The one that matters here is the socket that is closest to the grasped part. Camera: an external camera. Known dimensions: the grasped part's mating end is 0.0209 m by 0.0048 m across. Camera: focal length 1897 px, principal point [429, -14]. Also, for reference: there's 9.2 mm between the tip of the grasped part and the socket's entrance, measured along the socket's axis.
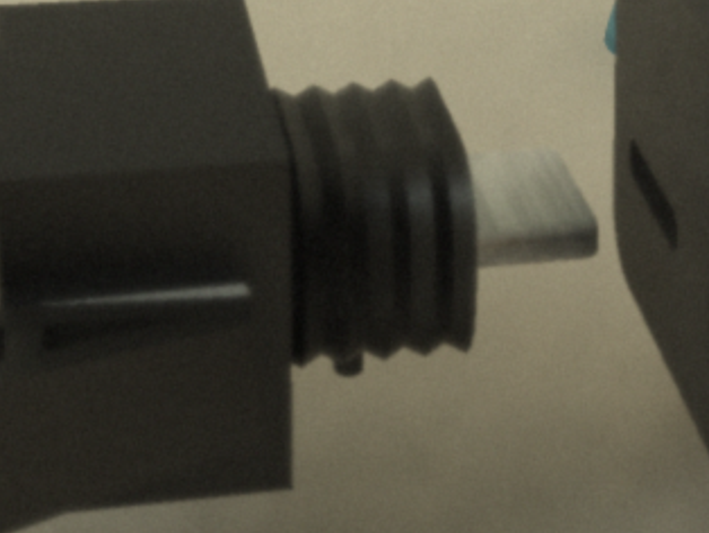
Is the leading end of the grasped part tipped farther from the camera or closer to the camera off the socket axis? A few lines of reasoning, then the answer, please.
If it were straight, the grasped part would be seen about 79° from end-on
It's seen about 75° from end-on
Its tail end leans 79 - 75 = 4° closer to the camera, so its leading end points farther from the camera
Final answer: Farther
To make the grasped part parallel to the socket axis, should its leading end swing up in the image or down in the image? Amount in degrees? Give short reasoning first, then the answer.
Leading end at [575, 200]
50 mm back along its center line: [138, 234]
If it were straight, that would be at [138, 242]
The difference has a component of 7.1 px up in the image
At about 9.05 px/mm, that's 7.1 / 9.05 = 0.8 mm
Its tail end leans asin(0.8 / 50) = 1° that way, so its leading end points down in the image
Final answer: 1 degree up
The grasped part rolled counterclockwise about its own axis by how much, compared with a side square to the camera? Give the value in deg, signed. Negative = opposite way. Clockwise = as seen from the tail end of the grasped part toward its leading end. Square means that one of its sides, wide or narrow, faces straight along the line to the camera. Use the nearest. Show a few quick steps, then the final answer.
Across its leading end, its midline runs from [574, 218] to [575, 182]
Square to the camera, that would run from [576, 220] to [573, 180]
So it's rolled about 29° clockwise
Final answer: -29
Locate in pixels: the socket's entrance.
[652, 193]
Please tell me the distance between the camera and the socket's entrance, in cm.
22.3 cm
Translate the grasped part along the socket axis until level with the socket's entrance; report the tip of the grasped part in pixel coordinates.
[652, 193]
